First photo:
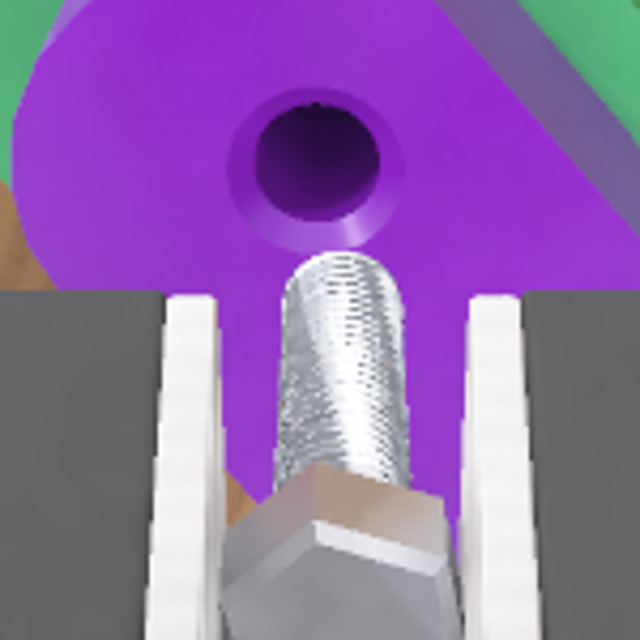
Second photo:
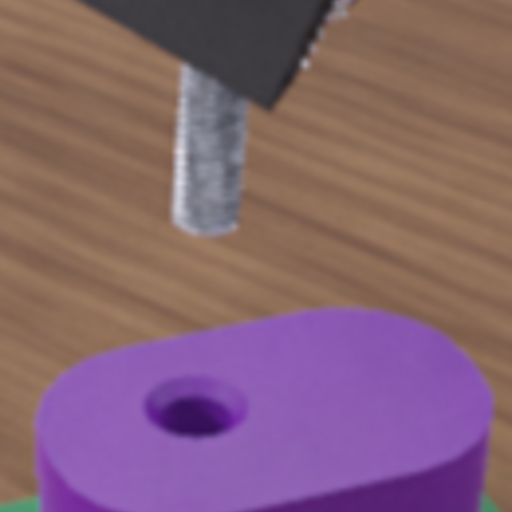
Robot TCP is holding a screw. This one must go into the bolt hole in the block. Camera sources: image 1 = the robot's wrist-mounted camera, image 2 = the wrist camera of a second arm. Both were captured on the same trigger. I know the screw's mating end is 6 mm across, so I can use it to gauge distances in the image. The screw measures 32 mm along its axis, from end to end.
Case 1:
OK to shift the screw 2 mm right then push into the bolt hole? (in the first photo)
Not yet. That move goes the wrong way. Tilt the screw's rear end 2 degrees left, pivoting on its tip. Move the screw 2 mm left. Then push it straight in.
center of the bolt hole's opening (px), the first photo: (315, 171)
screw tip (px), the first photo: (342, 303)
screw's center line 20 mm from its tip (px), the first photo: (342, 498)
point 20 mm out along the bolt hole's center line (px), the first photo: (296, 309)
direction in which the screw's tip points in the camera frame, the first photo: [0.00, -0.39, 0.92]
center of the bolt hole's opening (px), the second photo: (195, 406)
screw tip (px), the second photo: (206, 220)
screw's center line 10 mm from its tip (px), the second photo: (213, 121)
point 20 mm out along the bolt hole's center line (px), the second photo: (198, 224)
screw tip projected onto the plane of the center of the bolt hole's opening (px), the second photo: (203, 393)
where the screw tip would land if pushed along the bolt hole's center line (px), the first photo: (355, 171)
